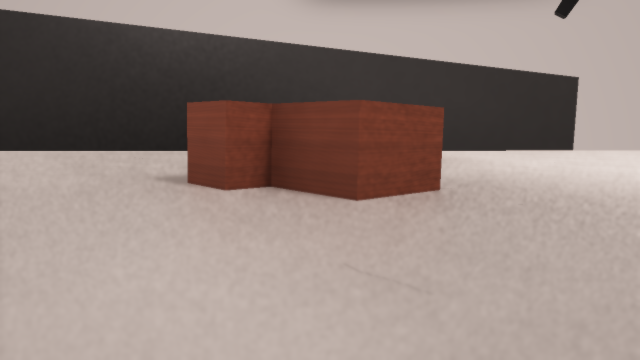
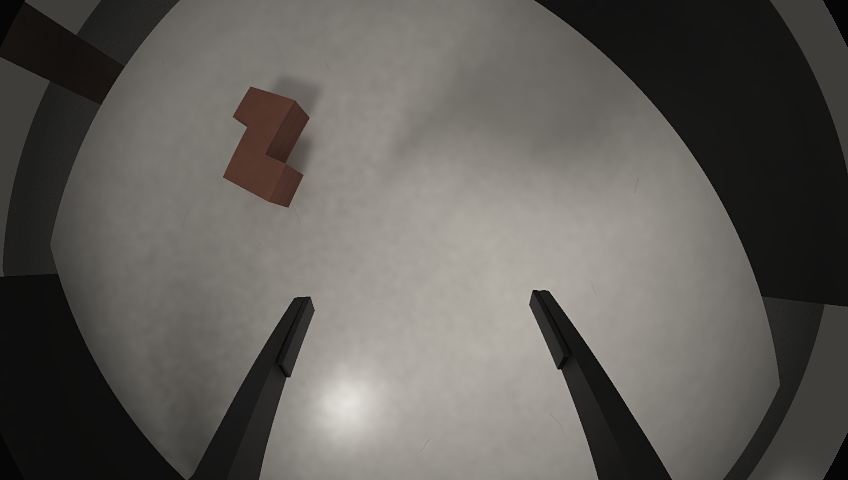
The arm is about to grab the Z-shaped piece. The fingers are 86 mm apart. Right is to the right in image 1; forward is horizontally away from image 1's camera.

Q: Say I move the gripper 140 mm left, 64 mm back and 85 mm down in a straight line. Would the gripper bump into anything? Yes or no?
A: Yes
